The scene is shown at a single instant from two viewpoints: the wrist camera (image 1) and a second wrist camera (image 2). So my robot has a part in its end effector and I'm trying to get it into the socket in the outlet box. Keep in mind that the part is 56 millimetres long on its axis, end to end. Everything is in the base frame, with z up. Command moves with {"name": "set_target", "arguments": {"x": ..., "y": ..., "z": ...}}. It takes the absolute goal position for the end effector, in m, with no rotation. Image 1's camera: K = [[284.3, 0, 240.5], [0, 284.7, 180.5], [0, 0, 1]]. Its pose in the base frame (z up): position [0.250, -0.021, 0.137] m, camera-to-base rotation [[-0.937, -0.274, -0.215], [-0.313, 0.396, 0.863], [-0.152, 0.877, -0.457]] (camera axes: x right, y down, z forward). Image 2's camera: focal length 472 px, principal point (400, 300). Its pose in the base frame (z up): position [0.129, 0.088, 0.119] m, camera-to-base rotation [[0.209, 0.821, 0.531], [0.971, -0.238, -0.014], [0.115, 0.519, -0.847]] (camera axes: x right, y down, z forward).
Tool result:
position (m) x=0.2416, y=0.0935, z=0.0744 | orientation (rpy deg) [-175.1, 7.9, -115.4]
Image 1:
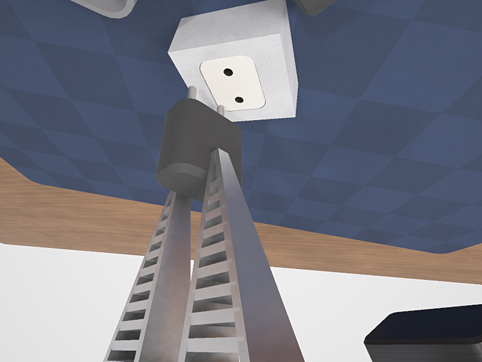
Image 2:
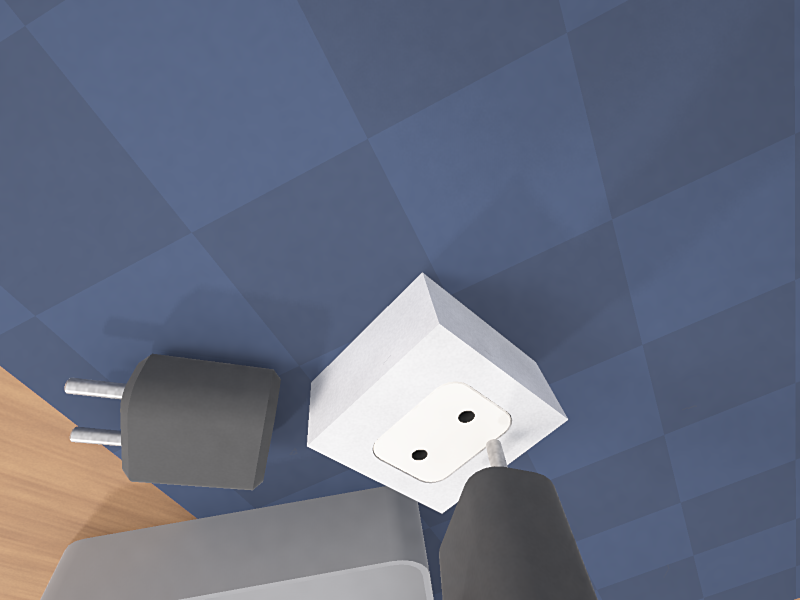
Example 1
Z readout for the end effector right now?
0.0744
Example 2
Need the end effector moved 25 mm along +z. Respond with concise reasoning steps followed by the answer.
Now at x=0.2416, y=0.0935, z=0.0744
Move by x=0.0000, y=0.0000, z=0.0250
x: 0.2416 + 0.0000 = 0.2416
y: 0.0935 + 0.0000 = 0.0935
z: 0.0744 + 0.0250 = 0.0994
Answer: {"name": "set_target", "arguments": {"x": 0.2416, "y": 0.0935, "z": 0.0994}}
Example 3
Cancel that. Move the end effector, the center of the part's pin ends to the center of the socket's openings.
{"name": "set_target", "arguments": {"x": 0.2301, "y": 0.0844, "z": 0.0693}}
